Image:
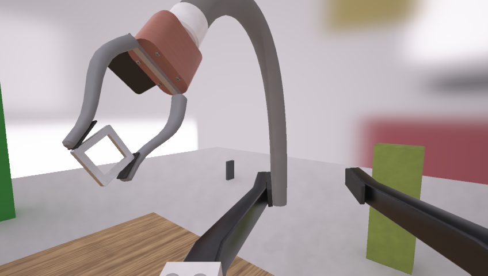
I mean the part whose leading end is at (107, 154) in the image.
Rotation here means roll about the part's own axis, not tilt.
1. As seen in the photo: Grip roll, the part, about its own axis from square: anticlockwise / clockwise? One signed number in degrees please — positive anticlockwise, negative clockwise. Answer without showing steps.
-17

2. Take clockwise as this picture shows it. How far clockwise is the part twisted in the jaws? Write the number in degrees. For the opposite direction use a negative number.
17

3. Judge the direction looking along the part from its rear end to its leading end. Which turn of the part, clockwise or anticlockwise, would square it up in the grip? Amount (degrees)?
17° clockwise
